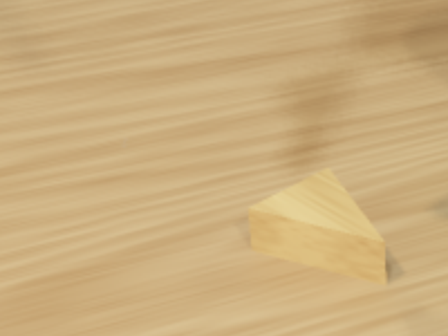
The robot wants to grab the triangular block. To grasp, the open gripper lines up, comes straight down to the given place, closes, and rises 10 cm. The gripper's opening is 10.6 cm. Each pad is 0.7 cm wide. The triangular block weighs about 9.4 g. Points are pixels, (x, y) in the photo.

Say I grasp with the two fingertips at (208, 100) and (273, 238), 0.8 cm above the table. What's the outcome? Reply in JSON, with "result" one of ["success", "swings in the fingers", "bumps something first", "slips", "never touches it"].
{"result": "bumps something first"}
